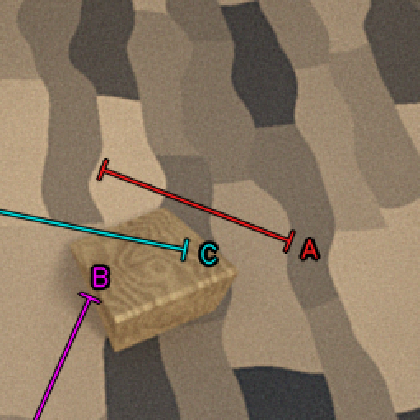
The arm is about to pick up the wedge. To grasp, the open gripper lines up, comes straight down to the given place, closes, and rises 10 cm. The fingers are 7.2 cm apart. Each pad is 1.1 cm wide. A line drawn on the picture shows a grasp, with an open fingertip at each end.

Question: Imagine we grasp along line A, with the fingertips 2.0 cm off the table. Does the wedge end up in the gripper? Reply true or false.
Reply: false
